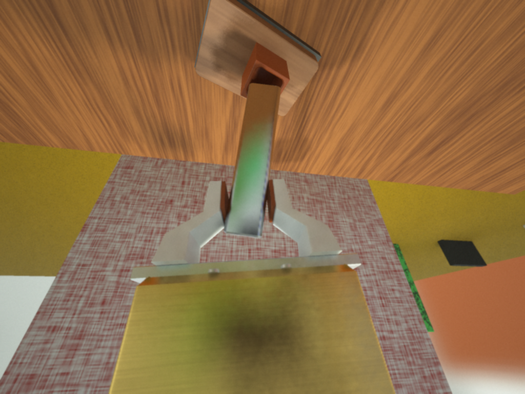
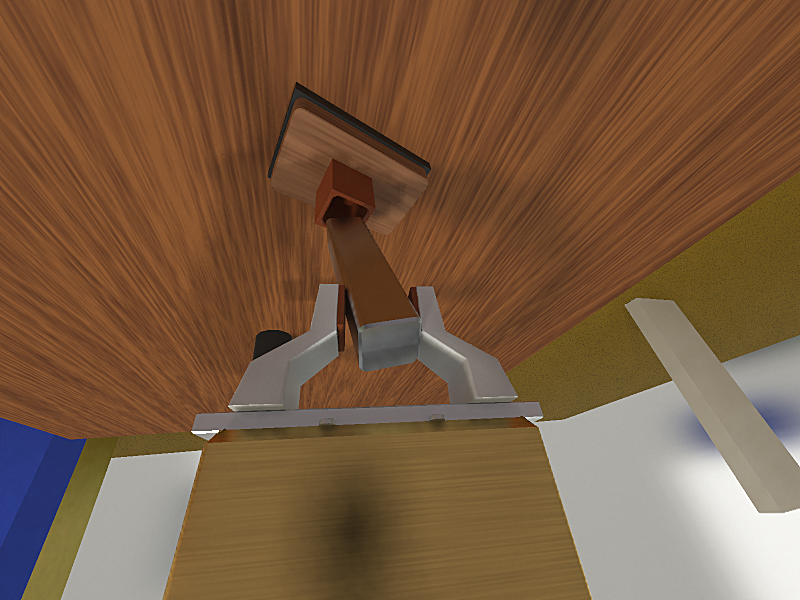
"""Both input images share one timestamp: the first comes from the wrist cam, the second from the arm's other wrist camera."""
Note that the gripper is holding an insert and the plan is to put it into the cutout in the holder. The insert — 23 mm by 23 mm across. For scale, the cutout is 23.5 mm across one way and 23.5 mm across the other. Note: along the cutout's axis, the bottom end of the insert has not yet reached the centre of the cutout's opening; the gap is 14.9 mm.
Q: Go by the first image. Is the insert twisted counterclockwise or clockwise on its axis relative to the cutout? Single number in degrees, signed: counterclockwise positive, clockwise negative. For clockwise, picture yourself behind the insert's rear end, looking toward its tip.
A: +26.3

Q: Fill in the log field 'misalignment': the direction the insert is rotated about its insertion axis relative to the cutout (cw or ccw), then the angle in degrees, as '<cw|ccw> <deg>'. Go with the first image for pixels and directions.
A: ccw 26.3

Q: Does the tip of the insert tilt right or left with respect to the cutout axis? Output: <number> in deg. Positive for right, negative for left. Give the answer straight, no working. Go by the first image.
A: +9.3

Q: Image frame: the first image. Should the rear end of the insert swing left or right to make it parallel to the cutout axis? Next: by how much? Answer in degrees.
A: right, 9.3 degrees

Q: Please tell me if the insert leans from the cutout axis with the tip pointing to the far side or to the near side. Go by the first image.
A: near side
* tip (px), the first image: (264, 95)
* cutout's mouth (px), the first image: (264, 87)
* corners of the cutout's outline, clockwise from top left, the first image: (258, 66), (284, 81), (269, 106), (245, 94)
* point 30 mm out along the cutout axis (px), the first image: (265, 109)
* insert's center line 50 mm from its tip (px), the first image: (255, 156)
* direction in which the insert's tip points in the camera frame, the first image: [0.13, -0.97, 0.22]
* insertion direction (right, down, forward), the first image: [-0.01, -0.83, 0.55]
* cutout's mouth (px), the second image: (344, 216)
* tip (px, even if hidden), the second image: (345, 235)
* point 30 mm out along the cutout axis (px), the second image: (346, 250)
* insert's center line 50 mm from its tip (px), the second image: (361, 273)
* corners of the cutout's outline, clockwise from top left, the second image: (335, 195), (369, 210), (353, 234), (320, 222)
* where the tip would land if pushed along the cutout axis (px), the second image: (344, 219)
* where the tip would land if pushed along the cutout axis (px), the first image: (264, 85)

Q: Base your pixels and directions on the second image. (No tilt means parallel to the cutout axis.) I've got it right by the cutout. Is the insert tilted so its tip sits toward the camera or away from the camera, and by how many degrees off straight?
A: Tip away from the camera, 20.5°

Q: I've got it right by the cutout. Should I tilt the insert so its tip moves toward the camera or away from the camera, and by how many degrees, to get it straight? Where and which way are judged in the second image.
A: Tip toward the camera, 20.5°

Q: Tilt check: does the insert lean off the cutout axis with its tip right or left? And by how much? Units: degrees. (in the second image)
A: left, 7.9 degrees
